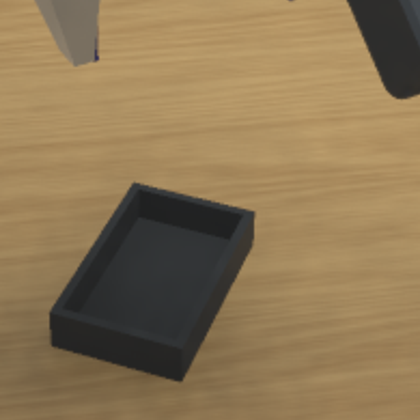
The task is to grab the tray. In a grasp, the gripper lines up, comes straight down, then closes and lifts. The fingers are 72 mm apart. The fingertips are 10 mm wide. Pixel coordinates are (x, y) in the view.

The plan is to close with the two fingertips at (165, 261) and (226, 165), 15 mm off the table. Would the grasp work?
Yes.
